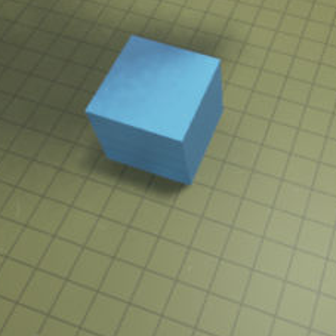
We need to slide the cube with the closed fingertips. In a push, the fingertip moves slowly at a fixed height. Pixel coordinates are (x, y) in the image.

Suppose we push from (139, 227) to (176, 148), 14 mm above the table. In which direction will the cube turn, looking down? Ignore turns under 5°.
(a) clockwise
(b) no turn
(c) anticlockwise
c
